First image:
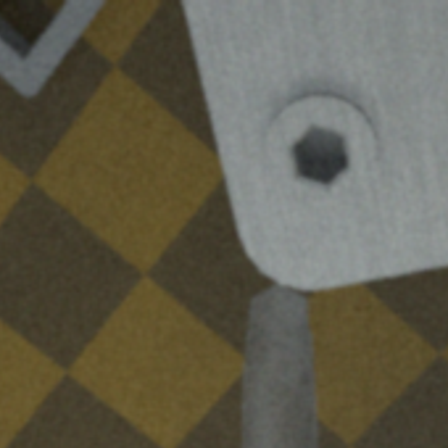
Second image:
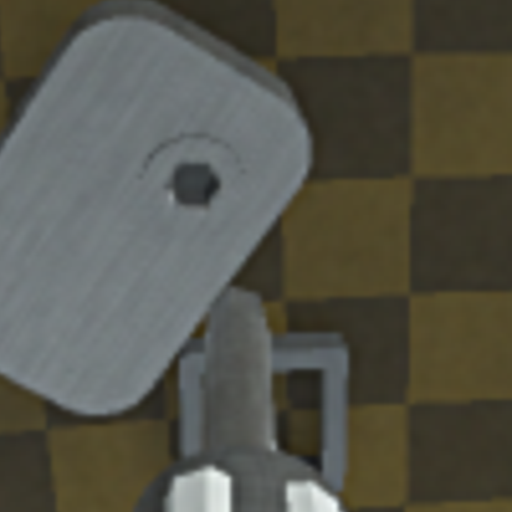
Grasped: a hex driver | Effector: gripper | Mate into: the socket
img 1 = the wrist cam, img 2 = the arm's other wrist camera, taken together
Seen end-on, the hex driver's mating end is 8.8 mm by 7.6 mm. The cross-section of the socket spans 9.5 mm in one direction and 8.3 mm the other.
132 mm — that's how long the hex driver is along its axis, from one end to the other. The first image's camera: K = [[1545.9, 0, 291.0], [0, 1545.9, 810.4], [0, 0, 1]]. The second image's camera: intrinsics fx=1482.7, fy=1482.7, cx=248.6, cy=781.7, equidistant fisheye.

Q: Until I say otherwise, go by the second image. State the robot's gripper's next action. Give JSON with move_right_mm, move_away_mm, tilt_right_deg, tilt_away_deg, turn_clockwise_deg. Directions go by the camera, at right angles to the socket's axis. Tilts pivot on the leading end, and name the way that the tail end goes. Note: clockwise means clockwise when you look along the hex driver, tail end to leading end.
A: {"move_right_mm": -3.9, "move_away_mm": -0.3, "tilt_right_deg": 3, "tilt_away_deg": 3, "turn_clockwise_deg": -12}
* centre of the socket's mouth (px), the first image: (320,157)
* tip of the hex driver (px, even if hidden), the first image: (278,313)
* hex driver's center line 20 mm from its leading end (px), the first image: (279,374)
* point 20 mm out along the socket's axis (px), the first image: (313,197)
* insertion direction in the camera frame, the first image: [0.07, -0.63, 0.77]
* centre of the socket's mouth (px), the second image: (194,186)
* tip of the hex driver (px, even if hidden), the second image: (236,312)
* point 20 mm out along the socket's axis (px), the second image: (198,224)
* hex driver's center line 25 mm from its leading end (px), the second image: (237,379)
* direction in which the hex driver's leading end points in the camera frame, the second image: [-0.01, -0.63, 0.78]
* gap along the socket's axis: 58.6 mm
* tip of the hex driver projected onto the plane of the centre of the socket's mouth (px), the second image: (215,185)
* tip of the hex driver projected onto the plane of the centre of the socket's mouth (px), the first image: (305,176)
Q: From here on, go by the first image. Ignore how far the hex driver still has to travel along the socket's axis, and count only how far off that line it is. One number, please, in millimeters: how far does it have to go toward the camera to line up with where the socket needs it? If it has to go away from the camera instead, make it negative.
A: +3.4 mm
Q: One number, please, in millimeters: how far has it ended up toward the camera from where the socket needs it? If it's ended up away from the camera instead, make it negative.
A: -3.4 mm
